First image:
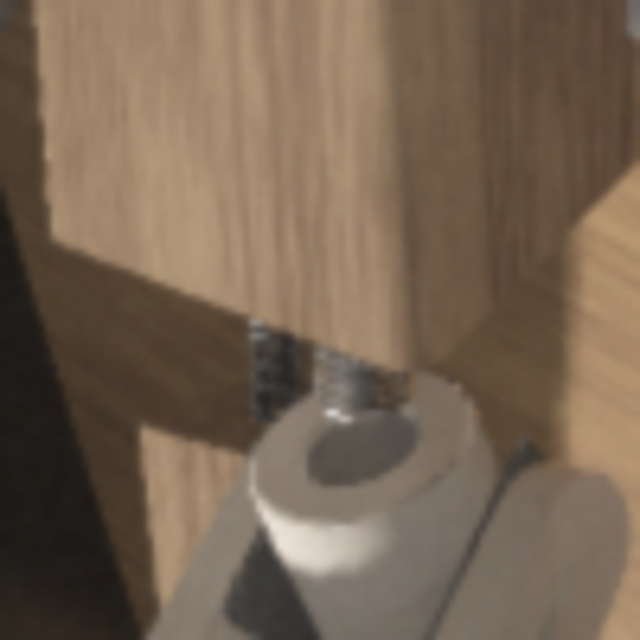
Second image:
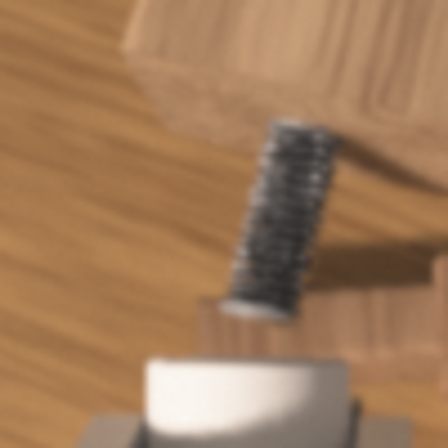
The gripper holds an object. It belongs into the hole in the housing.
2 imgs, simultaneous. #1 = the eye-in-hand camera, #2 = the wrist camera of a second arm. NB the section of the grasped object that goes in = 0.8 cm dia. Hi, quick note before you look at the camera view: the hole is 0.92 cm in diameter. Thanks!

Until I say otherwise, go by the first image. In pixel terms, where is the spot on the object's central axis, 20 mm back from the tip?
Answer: [351, 178]
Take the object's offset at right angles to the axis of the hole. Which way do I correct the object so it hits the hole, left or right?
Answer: left
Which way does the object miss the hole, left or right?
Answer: right
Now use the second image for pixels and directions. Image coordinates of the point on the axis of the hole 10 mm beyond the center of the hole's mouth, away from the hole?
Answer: [248, 252]
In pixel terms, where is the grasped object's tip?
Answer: [259, 318]
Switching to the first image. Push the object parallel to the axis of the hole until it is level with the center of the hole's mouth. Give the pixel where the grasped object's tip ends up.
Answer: [381, 428]
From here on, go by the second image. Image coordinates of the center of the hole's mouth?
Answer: [248, 359]
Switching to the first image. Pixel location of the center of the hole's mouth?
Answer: [359, 442]
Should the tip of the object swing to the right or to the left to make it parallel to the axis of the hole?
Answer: Right
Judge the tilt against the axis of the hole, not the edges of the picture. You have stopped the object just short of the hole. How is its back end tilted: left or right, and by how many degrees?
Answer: Right, 15°
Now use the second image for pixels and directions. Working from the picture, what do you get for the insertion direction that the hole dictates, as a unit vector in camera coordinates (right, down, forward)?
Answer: [0.00, 1.00, 0.01]
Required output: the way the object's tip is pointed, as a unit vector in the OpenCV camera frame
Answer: [-0.23, 0.96, -0.12]
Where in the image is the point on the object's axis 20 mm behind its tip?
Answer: [311, 117]
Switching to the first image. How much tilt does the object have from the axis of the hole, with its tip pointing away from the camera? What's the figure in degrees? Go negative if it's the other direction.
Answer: 5
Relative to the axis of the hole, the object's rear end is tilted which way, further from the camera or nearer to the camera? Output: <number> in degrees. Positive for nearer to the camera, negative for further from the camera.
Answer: 5
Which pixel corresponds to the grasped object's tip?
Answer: [366, 391]
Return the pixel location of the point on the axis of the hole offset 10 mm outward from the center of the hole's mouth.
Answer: [317, 344]
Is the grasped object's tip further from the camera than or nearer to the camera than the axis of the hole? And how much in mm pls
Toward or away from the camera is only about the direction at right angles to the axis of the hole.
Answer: 0.7 mm further
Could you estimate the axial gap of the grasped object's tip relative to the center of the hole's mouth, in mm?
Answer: 3.8
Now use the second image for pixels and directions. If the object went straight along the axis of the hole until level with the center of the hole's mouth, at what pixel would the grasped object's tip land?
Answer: [259, 358]
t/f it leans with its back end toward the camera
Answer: false
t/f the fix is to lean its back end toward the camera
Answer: true
